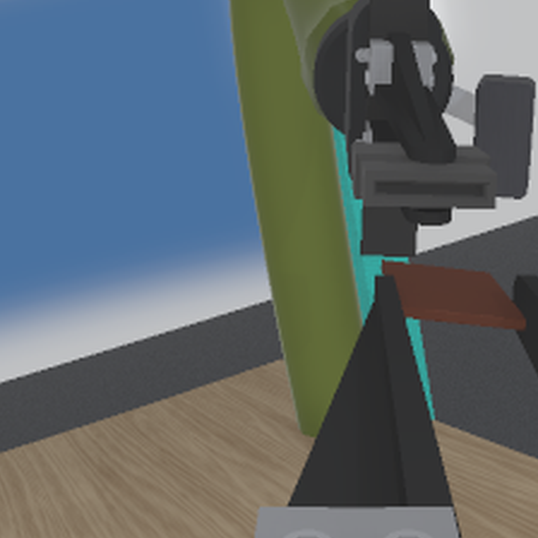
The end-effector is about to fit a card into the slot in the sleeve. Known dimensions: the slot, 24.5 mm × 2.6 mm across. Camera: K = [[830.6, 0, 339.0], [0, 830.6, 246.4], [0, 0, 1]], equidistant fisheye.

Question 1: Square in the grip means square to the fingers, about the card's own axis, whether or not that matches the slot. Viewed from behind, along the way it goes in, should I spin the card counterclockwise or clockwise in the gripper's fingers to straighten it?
counterclockwise
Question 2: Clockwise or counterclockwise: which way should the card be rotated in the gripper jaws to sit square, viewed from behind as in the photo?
Counterclockwise
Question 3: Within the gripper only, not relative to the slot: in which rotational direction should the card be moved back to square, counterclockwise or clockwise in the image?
Counterclockwise
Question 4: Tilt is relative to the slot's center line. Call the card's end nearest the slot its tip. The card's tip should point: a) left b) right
b
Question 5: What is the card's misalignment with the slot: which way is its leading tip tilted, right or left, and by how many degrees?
Left, 2 degrees
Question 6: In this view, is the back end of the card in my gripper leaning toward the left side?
No
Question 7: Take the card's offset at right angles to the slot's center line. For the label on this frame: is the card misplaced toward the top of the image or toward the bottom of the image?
Bottom
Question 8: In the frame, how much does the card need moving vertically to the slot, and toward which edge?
16 mm, toward the top edge
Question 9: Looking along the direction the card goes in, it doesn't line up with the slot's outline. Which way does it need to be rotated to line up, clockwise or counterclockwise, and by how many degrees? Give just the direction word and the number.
counterclockwise 6
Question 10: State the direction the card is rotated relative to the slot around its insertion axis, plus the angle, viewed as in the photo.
clockwise, 6°
